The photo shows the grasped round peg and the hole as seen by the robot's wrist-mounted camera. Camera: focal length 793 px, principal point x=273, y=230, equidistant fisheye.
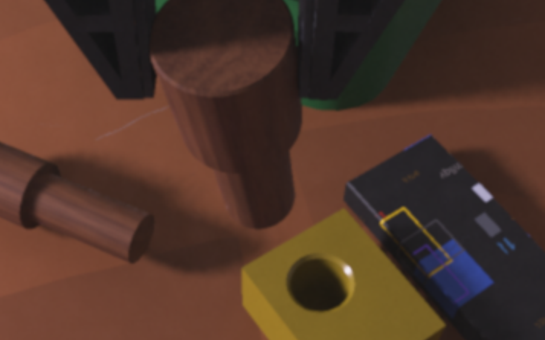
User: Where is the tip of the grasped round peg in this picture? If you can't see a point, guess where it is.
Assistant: x=259, y=195
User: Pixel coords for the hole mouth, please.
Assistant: x=320, y=282
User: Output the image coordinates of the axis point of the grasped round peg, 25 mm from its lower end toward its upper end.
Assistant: x=248, y=147
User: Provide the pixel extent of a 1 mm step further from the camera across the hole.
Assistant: 3.2
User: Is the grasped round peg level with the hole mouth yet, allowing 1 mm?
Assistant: no
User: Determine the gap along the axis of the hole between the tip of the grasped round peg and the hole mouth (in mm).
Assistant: 43.2
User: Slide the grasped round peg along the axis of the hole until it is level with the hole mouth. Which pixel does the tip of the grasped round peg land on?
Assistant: x=258, y=286
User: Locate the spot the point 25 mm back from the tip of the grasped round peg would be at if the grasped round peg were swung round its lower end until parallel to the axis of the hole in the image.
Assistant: x=260, y=125
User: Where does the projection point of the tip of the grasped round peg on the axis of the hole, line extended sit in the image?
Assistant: x=334, y=192
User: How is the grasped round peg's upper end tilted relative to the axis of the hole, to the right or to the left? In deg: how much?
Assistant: 5° left
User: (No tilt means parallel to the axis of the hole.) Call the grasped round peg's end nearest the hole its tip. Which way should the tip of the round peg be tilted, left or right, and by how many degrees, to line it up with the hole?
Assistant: Left, 5 degrees
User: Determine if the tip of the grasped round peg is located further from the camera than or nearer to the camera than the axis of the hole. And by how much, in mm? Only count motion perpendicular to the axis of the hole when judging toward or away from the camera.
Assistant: 2.7 mm nearer
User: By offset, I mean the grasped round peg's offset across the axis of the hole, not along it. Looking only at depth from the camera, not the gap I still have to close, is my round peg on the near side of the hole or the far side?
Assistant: It's on the near side.
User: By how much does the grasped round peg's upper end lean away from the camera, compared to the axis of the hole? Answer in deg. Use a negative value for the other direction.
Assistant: -12
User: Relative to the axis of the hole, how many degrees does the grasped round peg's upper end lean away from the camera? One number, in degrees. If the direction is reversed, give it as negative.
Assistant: -12
